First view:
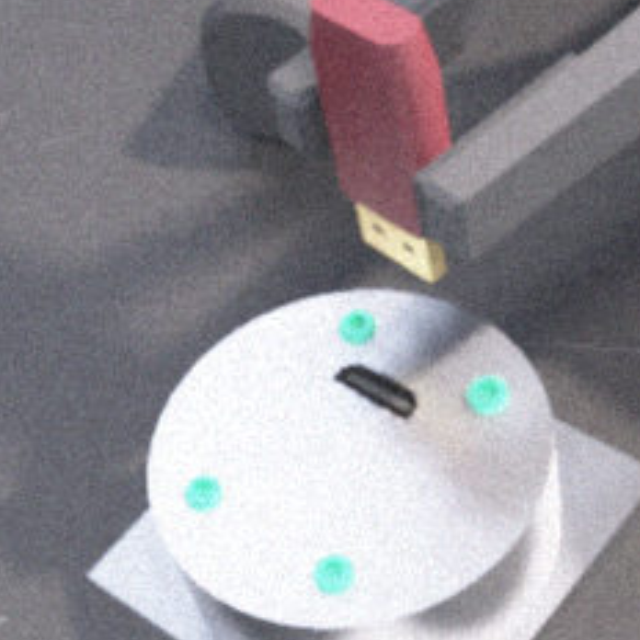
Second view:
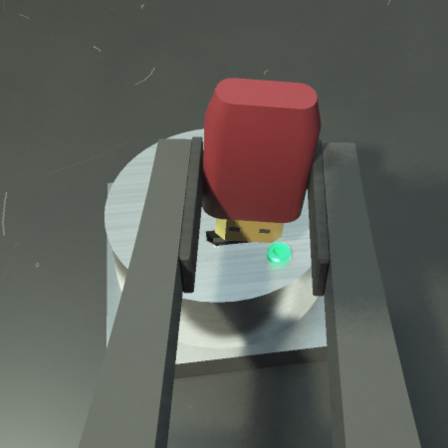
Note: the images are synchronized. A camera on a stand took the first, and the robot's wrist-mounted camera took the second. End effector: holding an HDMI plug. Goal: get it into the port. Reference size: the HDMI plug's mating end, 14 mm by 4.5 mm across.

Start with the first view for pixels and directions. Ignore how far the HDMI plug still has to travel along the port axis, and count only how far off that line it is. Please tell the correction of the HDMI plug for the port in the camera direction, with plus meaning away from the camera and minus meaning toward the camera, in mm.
-9 mm
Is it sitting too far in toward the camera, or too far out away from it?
Too far out away from it
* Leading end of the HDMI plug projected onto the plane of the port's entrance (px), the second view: (247, 277)
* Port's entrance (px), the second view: (235, 236)
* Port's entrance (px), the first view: (377, 388)
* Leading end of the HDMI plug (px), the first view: (409, 252)
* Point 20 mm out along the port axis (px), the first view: (356, 298)
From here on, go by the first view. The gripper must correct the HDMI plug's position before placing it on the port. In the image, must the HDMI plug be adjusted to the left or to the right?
To the left
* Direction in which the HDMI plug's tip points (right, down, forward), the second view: [-0.07, 0.62, 0.78]
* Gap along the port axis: 16 mm
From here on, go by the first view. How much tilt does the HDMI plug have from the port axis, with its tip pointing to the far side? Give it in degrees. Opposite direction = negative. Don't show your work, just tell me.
-4.7
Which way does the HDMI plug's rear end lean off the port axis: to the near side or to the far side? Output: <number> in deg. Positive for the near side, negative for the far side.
-4.7
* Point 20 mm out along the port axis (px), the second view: (235, 179)
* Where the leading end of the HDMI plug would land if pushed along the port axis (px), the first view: (423, 327)
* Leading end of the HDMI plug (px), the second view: (248, 233)
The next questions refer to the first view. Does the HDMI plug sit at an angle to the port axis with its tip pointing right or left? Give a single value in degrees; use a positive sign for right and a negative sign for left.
+0.1
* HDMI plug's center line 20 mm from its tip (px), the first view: (388, 139)
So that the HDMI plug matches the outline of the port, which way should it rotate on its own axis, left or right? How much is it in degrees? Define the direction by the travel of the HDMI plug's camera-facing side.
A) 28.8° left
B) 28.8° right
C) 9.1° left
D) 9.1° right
D
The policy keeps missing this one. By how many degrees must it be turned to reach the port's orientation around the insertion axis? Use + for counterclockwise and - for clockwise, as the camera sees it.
9.1°
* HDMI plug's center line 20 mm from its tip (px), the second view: (256, 170)
